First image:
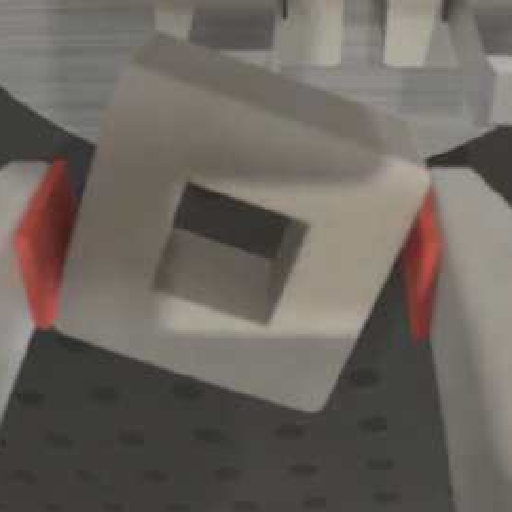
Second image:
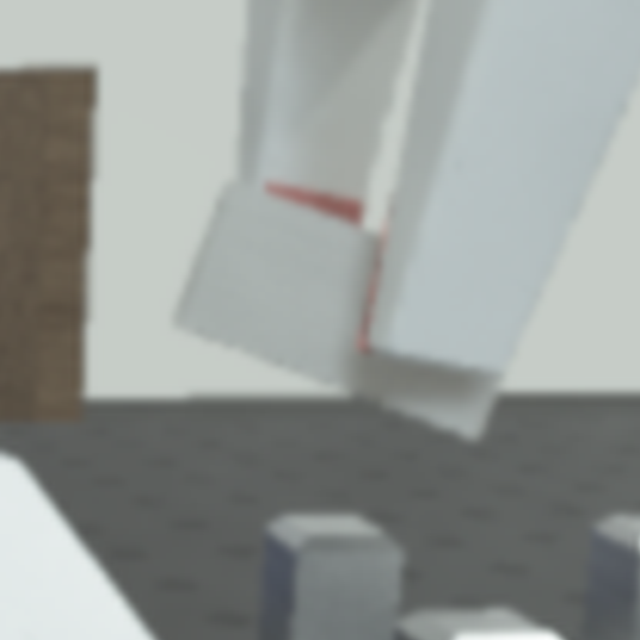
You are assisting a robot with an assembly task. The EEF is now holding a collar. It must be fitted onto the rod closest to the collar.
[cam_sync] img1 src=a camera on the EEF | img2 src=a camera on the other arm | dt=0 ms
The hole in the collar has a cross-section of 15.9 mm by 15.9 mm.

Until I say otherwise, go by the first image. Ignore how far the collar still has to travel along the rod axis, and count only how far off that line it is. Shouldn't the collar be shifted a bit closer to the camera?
Yes
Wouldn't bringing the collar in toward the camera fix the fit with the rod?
Yes
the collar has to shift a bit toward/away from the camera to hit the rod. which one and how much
toward, 3.6 mm
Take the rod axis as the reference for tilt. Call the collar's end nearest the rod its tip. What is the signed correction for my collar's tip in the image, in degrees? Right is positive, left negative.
-3°
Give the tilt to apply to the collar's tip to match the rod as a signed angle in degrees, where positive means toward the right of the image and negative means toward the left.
-3°
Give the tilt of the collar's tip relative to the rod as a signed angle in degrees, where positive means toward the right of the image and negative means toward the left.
+3°
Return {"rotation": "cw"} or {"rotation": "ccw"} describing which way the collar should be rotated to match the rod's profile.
{"rotation": "ccw"}
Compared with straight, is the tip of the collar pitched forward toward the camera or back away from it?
The tip is pitched back away from the camera.
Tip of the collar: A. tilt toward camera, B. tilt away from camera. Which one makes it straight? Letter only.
A
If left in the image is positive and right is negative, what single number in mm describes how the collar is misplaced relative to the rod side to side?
-3.7 mm
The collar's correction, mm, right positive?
-3.7 mm
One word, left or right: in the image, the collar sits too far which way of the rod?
right
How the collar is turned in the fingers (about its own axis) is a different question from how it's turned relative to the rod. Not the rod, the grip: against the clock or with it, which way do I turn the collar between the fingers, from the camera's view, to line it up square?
against
